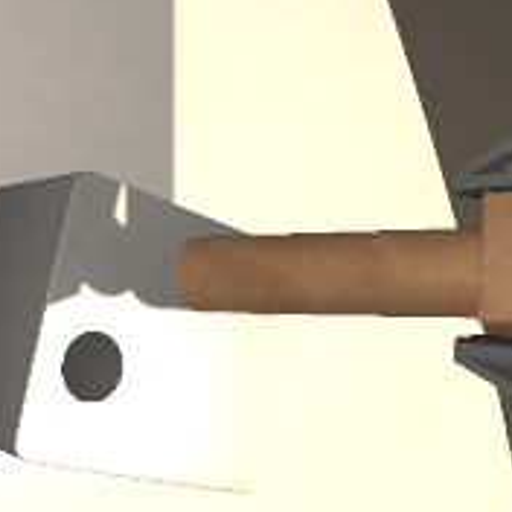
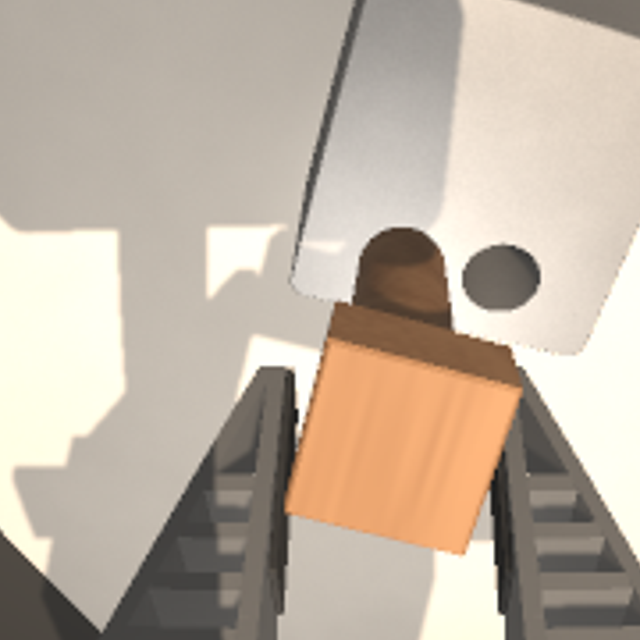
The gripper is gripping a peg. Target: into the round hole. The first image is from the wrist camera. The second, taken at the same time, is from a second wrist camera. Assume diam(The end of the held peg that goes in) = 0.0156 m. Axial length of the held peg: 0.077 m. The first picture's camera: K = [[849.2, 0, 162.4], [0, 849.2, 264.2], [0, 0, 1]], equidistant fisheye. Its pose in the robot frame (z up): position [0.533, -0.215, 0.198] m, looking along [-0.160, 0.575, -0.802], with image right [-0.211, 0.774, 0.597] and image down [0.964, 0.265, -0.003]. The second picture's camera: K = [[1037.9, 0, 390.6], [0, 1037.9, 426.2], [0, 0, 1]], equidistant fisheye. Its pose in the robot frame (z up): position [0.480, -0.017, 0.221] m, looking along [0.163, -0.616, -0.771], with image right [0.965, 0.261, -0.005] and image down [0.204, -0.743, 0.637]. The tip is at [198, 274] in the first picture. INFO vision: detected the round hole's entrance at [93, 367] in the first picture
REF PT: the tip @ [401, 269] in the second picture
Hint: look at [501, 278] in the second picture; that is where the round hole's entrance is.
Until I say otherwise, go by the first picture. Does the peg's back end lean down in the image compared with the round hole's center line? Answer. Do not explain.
No
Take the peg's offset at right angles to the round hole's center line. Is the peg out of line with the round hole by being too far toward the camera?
No
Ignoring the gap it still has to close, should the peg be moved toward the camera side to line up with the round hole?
Yes
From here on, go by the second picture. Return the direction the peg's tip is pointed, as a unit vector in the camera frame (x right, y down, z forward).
[0.01, -0.40, 0.92]
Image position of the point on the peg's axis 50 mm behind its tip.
[400, 367]
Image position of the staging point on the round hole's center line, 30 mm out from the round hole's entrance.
[515, 366]
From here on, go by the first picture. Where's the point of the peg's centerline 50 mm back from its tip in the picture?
[429, 273]
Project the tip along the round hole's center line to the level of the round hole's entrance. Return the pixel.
[144, 273]
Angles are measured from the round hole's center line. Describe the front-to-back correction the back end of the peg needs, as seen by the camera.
Leaning toward the camera
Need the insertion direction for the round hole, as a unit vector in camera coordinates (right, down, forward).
[-0.60, 0.00, 0.80]
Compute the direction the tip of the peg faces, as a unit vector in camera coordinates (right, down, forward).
[-0.79, 0.01, 0.61]
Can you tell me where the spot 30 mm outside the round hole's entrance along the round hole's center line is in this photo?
[177, 382]
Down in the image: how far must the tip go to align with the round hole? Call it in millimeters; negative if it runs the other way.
22
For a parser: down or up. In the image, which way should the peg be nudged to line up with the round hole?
down
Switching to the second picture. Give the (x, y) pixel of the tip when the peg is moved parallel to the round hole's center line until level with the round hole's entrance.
[401, 218]
